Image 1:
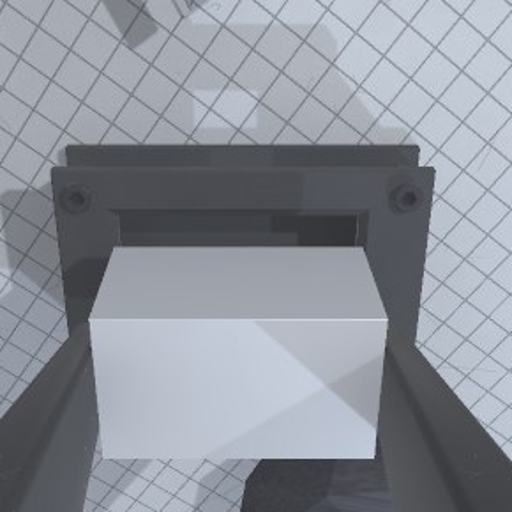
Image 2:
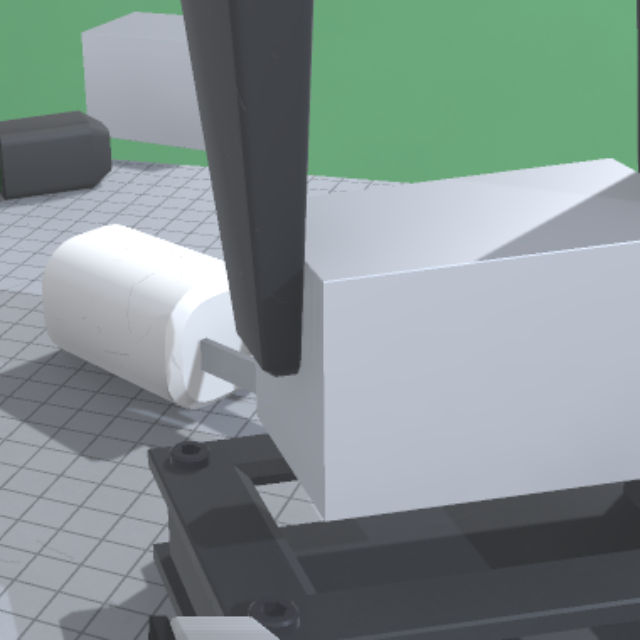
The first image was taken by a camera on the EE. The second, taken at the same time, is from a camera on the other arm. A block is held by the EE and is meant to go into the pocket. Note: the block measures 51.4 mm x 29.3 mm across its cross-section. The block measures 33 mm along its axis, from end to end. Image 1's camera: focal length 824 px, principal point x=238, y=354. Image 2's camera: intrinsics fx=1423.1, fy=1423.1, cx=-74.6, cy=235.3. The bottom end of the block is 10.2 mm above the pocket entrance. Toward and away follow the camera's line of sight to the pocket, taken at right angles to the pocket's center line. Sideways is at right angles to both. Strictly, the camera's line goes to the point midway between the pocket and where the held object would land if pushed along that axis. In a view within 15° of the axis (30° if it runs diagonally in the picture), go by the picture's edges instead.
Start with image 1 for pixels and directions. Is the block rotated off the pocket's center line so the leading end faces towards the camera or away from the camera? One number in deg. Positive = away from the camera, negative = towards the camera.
0.0

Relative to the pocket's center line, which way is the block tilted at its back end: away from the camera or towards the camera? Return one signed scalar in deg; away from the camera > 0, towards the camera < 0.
0.0

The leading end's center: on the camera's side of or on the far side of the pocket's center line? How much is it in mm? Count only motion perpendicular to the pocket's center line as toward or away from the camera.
2.1 mm to the far side

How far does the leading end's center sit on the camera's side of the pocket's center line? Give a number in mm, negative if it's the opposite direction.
-2.1

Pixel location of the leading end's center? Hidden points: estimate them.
x=238, y=311

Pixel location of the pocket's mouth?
x=238, y=282

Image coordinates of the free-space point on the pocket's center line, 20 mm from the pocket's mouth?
x=238, y=323

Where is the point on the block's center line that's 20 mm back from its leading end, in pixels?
x=238, y=356

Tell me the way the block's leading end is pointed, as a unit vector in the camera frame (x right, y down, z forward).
[0.00, -0.49, 0.87]

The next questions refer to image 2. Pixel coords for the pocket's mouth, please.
x=462, y=497

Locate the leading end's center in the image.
x=471, y=441

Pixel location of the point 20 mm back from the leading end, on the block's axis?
x=475, y=308

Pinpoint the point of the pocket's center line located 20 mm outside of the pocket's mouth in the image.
x=466, y=370

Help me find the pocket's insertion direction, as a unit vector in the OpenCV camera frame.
[0.11, 0.93, 0.35]

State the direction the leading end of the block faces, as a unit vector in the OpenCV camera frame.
[0.11, 0.93, 0.35]

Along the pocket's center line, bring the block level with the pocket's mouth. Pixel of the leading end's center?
x=469, y=505

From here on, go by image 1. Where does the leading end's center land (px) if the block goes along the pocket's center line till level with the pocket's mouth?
x=238, y=291
